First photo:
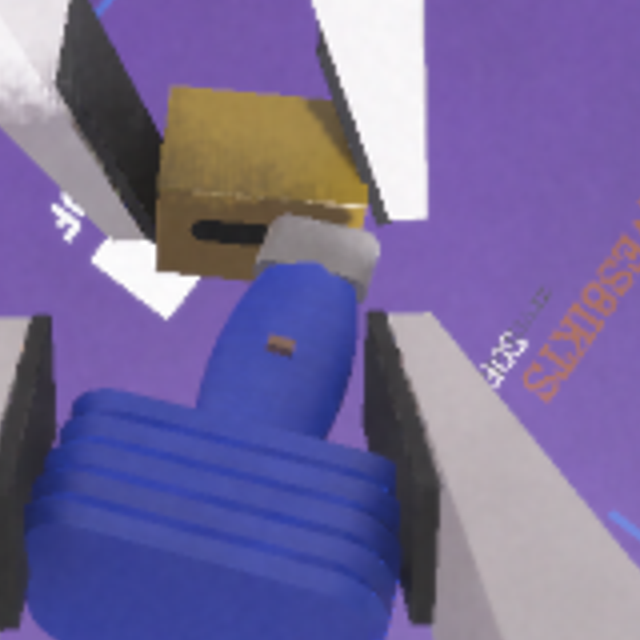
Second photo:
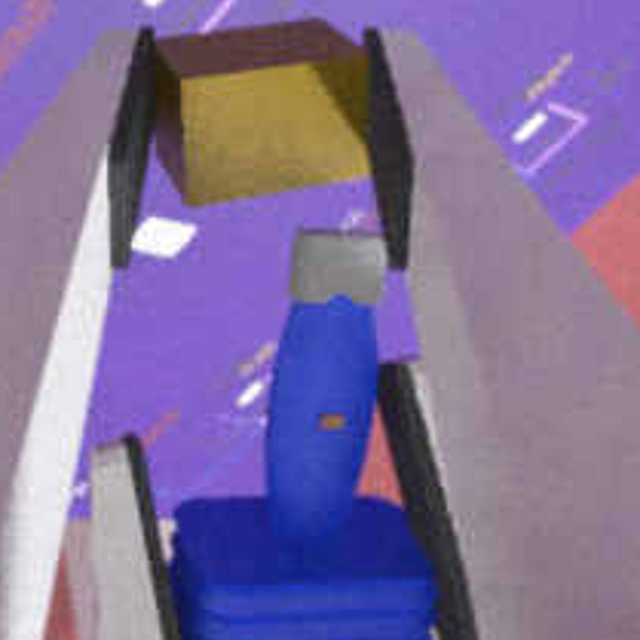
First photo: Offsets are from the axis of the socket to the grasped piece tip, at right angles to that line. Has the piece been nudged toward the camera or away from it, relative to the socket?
Toward it
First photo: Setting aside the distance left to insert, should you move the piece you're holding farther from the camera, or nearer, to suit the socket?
Farther
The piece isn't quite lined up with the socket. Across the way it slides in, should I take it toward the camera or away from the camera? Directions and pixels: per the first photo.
away
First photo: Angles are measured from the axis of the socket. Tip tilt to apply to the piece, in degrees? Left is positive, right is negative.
+12°
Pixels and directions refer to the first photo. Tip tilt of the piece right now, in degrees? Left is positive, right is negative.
-12°
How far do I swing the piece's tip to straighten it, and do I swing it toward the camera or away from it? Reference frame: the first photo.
12°, toward the camera
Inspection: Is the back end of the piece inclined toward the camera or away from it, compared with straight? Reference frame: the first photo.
The back end is inclined 12° toward the camera.
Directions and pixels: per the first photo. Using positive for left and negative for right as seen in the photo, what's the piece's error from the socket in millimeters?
-11.7 mm
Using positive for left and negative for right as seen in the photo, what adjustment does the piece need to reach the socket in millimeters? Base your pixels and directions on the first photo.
+11.7 mm
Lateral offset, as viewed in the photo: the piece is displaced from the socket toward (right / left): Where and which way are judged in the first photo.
Right
